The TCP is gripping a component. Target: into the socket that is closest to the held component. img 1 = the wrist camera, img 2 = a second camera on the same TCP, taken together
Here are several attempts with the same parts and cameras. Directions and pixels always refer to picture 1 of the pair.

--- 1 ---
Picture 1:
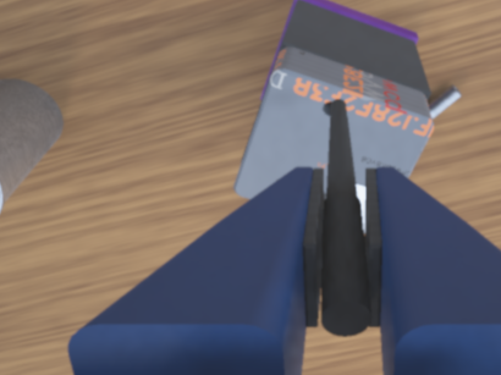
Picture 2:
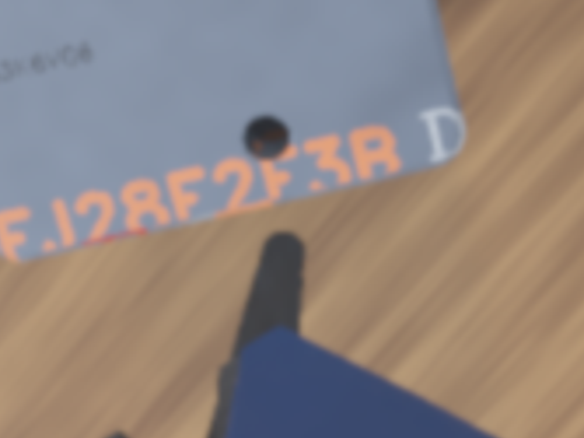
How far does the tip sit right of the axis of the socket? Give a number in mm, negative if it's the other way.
2
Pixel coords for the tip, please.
(338, 105)
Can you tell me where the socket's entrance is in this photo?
(330, 109)
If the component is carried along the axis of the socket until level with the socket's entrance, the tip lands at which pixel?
(339, 86)

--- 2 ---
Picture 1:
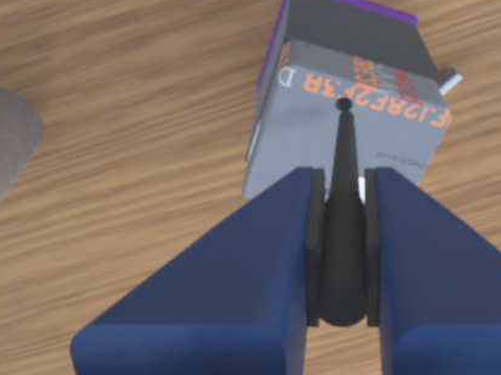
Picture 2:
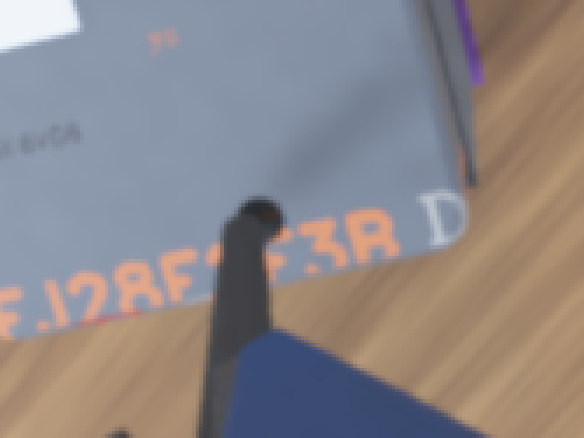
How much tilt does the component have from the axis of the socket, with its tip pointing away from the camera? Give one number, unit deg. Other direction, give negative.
7.9
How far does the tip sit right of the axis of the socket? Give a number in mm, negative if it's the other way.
0
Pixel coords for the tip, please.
(346, 117)
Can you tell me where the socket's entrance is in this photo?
(343, 104)
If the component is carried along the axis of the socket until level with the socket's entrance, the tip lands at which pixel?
(345, 107)

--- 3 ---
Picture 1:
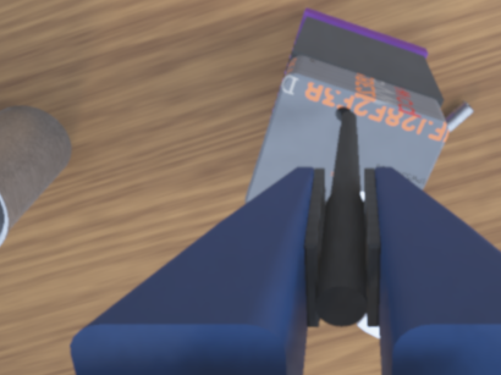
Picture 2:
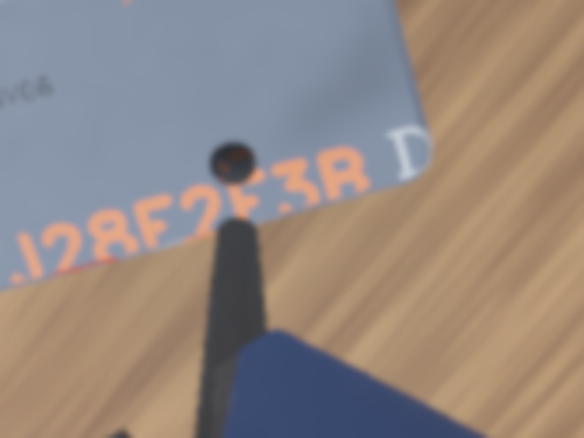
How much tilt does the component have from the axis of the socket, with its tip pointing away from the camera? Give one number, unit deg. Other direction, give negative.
0.1
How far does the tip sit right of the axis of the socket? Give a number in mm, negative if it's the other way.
2
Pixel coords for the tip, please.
(348, 117)
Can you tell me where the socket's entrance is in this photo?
(343, 114)
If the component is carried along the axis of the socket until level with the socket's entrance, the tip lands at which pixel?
(349, 104)
